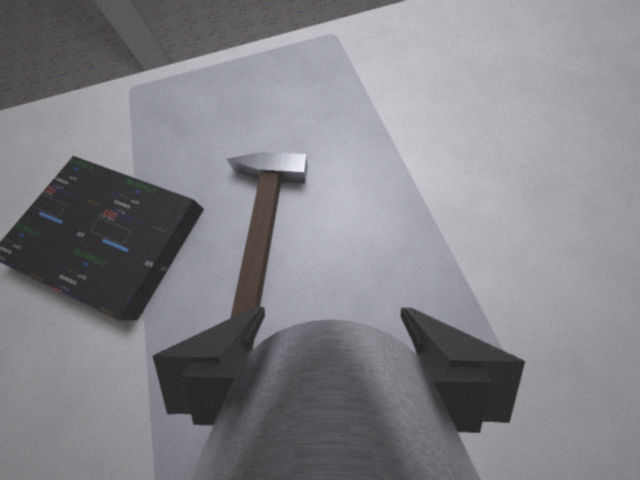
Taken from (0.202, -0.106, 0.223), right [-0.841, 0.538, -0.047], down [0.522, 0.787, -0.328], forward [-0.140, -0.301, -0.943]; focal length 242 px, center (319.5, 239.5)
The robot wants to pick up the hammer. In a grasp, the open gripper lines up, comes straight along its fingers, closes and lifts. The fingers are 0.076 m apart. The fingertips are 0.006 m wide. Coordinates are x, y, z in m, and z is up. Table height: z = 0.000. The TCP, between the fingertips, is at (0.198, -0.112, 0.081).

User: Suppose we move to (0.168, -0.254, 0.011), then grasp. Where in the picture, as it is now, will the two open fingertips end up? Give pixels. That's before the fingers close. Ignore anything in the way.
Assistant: (244, 177) and (317, 176)

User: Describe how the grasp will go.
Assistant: It's held firmly, and lifts cleanly.

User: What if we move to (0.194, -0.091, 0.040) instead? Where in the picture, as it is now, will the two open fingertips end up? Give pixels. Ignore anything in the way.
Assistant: (300, 336) and (409, 337)

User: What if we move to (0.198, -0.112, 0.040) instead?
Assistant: (280, 313) and (385, 314)

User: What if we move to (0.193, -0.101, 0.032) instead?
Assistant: (294, 323) and (397, 324)

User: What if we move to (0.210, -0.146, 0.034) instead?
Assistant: (247, 284) and (344, 284)
